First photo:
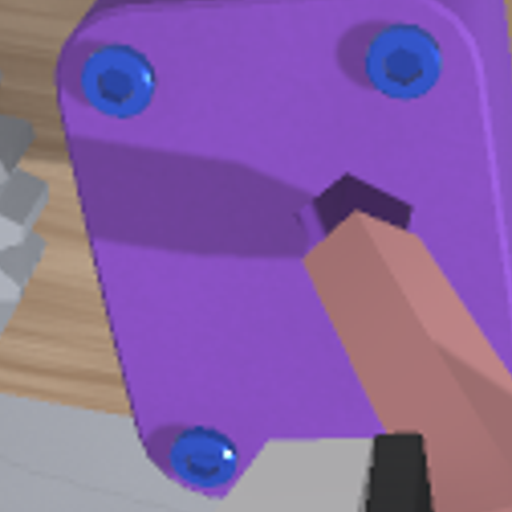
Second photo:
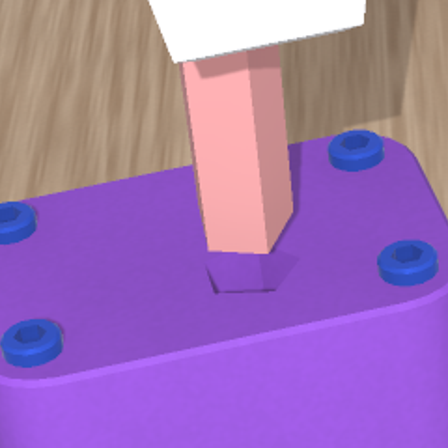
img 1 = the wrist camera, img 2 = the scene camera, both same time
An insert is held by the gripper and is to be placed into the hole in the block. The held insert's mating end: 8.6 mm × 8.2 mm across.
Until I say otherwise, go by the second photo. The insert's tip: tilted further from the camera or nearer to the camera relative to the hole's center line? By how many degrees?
19° further
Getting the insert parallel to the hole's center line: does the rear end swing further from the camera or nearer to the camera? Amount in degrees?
19° further
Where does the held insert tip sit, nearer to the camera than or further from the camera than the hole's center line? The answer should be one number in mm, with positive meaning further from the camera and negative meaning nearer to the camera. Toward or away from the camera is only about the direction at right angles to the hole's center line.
-0.9
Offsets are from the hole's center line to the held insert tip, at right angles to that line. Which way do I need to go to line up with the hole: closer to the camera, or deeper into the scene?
Deeper into the scene.
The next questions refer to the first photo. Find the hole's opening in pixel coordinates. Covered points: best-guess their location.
(356,227)
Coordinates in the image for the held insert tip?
(362,263)
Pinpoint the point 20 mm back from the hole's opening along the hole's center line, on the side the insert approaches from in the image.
(327,373)
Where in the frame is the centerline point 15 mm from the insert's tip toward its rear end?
(420,368)
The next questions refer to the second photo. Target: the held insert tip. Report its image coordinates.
(243,221)
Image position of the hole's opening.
(250,269)
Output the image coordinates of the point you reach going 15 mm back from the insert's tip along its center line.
(230,108)
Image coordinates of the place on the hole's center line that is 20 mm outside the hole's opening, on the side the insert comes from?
(219,75)
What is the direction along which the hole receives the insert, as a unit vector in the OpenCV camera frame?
[0.13, 0.82, 0.56]
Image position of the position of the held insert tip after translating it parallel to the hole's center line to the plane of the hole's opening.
(252,274)
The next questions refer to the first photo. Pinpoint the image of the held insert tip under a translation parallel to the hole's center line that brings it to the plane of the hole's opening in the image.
(368,226)
